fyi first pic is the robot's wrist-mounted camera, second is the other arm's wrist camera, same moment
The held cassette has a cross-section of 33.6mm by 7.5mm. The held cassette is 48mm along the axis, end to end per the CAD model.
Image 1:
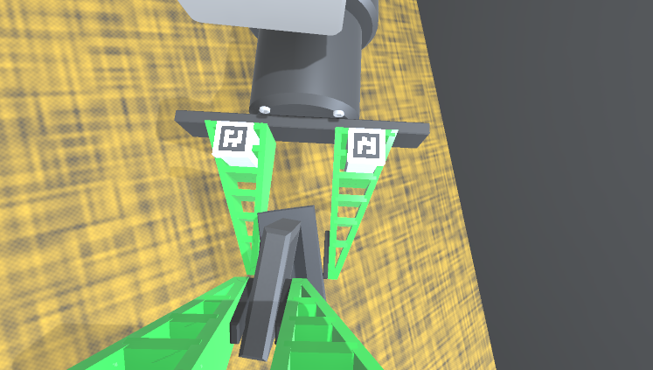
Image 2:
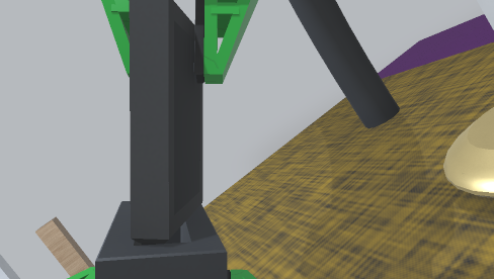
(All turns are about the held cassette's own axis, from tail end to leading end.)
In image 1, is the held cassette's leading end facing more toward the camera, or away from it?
Away
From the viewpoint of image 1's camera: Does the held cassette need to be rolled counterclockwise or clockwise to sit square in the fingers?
Counterclockwise
